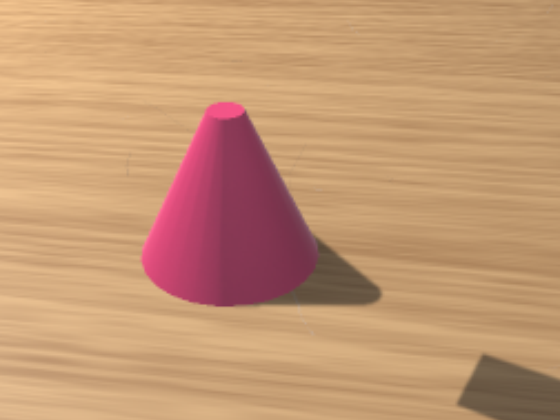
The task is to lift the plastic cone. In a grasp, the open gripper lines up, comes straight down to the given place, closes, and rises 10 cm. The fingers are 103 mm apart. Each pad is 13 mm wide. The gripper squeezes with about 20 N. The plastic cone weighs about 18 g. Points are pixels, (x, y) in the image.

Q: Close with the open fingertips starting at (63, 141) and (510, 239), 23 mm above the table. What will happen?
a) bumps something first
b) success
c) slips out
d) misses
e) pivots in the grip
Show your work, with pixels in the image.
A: Way in: clear.
The fingers overlap it by 14 mm from their tips.
Width at the pads: 20 mm
Once gripped, the pads press on it about 25° from head-on.
Weight: about 18 g
Center of mass: (228, 211), 3 mm horizontally from the middle of where it's gripped
The pads can hold that.
Answer: b
